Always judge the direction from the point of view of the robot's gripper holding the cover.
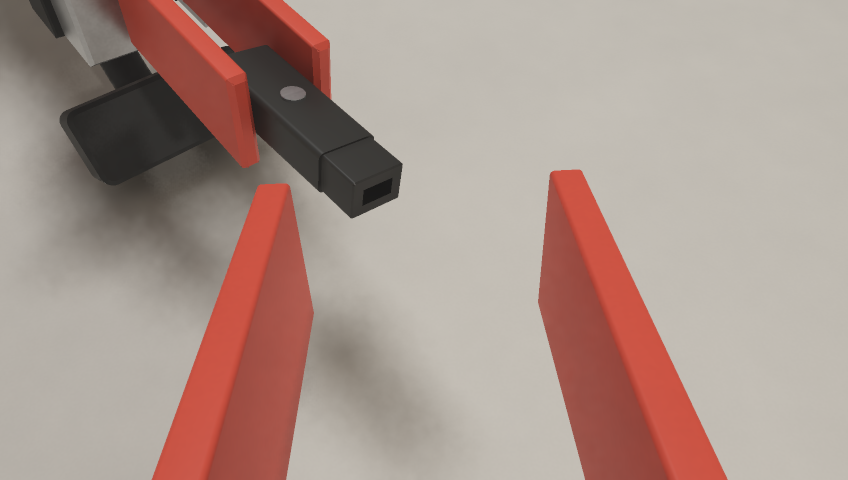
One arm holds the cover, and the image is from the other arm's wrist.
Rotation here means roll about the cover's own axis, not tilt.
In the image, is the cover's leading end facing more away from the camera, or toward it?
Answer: Toward

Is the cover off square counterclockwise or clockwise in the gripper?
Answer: Counterclockwise
